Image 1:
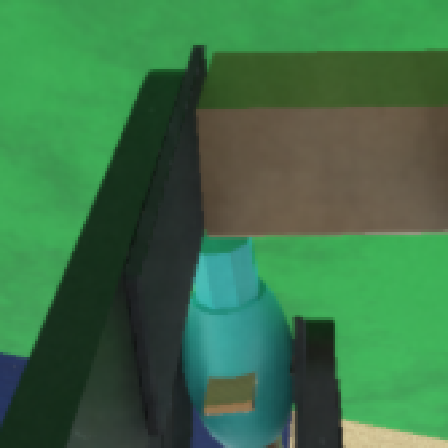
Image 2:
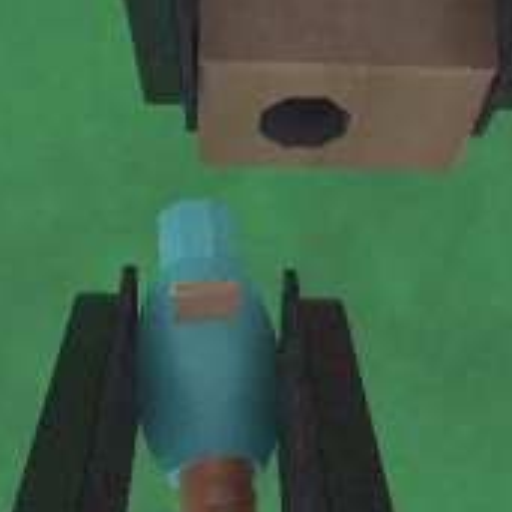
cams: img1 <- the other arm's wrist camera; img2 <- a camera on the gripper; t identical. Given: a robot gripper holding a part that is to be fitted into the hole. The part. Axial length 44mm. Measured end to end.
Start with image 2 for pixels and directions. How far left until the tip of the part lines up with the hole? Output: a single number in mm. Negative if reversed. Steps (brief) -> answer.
Tip at (194, 219), hole at (304, 124)
Gap along the axis ≈ 8.9 mm
Pushed straight in, it lands at (196, 150)
Its miss has a component of 107.6 px left
Scale that way ≈ 8.96 px/mm
Offset = 107.6 / 8.96 = 12.0 mm
=> -12.0
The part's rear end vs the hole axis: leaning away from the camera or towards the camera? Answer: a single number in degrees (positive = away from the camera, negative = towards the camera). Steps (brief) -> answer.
If it were straight, the part would be seen about 61° from end-on
It's seen about 58° from end-on
Its rear end leans 61 - 58 = 3° towards the camera, so its tip points away from the camera
=> -3
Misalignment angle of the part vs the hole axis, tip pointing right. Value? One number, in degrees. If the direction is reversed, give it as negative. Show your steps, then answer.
Tip at (194, 219)
30 mm back along its center line: (215, 476)
If it were straight, that would be at (186, 481)
The difference has a component of 30.2 px right
At about 9.92 px/mm, that's 30.2 / 9.92 = 3.0 mm
Its rear end leans asin(3.0 / 30) = 6° that way, so its tip points left
=> -6
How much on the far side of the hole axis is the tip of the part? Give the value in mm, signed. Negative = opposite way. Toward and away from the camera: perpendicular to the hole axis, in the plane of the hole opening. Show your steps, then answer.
Image 2: tip at (194, 219), hole at (304, 124)
Image 1: tip at (219, 240), hole at (308, 200)
Let g be the gap along the axis, d the offset away from image 2's camera, and s the offset to the right in image 2
s ≈ -12.0 mm
In image 2 it looks 10.0 mm out along the axis: 0.83 g + 0.56 d + 0.03 s = 10.0
In image 1 it looks 5.1 mm out along the axis: 0.89 g - 0.46 d + 0.02 s = 5.1
Solving: g = 8.8 mm, d = 5.4 mm
=> 5.4
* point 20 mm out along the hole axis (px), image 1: (310, 335)
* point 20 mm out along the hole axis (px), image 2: (305, 290)
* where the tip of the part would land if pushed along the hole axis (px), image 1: (216, 180)
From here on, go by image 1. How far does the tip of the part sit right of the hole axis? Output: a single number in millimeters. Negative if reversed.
-11.4
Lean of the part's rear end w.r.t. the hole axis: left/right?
right
